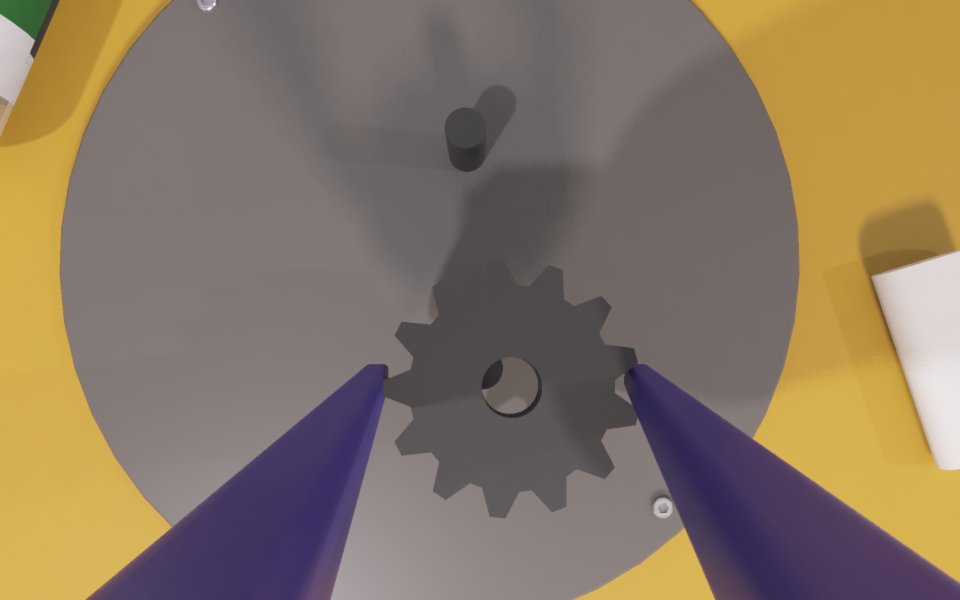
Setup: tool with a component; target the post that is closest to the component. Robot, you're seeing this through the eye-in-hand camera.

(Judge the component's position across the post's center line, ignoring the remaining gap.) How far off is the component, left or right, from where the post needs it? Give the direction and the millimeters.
6 mm right

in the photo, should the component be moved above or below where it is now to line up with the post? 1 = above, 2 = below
1

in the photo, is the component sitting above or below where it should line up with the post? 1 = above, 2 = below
2

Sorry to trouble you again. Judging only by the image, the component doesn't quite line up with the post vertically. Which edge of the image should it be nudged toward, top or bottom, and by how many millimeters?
Top, 3 mm
